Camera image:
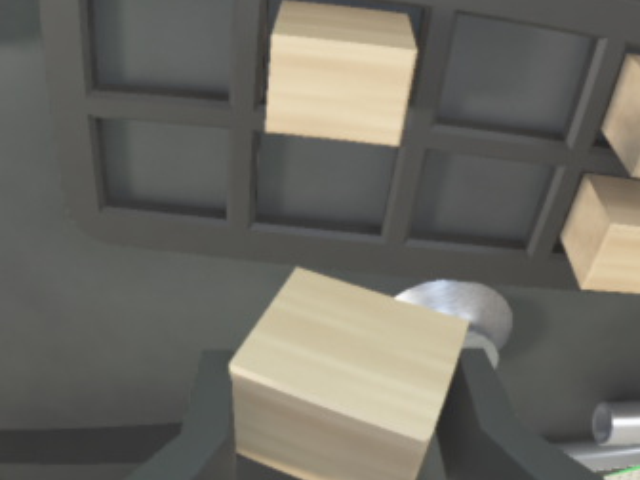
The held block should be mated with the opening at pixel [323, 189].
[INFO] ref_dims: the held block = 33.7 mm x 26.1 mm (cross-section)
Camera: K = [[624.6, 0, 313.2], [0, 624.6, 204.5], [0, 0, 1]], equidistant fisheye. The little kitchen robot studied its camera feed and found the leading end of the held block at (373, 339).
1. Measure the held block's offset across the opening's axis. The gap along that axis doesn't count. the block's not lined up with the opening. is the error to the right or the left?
to the right
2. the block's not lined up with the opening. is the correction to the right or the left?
to the left
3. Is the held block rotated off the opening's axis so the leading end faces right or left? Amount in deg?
right, 20°
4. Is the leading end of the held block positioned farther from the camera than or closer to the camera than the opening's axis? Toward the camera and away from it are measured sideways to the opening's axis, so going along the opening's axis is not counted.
closer
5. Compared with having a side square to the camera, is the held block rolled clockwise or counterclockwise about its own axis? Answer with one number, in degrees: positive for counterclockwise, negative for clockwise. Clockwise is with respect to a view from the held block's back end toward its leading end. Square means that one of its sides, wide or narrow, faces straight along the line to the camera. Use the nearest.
10
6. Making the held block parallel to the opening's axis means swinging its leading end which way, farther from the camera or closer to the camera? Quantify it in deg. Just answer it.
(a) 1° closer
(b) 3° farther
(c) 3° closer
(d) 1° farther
c
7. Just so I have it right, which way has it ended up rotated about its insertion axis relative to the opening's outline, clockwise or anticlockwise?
Anticlockwise
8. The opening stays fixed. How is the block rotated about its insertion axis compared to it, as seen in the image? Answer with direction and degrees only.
counterclockwise 2 degrees
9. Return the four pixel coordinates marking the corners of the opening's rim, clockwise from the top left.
(258, 134), (399, 150), (381, 239), (253, 226)
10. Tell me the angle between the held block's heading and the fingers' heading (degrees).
26°
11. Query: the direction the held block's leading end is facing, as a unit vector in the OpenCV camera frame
[0.39, -0.51, 0.77]
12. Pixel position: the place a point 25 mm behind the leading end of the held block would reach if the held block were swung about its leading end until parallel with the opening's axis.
(376, 446)
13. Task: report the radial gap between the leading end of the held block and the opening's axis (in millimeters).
19.5 mm
